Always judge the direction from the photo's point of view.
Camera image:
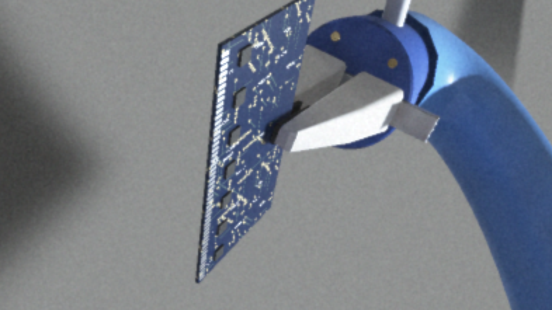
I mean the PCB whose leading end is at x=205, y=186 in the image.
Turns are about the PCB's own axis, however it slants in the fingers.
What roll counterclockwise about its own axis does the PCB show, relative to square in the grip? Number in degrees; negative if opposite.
4.9
